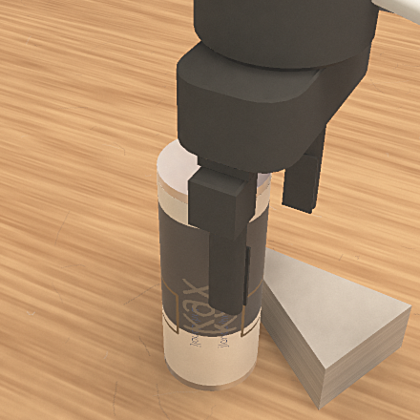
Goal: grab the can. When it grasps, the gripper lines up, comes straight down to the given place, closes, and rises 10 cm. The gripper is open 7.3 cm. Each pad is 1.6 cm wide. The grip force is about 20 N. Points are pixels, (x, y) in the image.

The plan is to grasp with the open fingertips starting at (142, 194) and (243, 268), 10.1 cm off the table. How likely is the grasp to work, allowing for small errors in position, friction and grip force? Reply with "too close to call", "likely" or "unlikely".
likely
